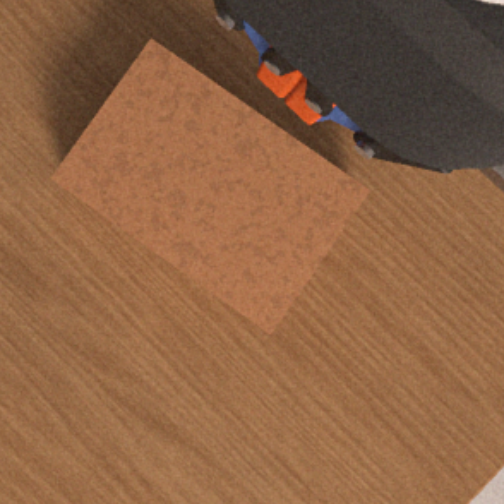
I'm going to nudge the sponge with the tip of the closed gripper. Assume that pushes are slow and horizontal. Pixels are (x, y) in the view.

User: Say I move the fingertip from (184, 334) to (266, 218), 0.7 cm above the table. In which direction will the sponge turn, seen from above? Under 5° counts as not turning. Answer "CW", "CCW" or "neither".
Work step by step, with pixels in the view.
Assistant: In the view, it goes mostly up.
The center of mass is at (208, 186).
The push's line passes right of the center of mass.
Pushing up, right of the center of mass, turns it counterclockwise.
Answer: CCW
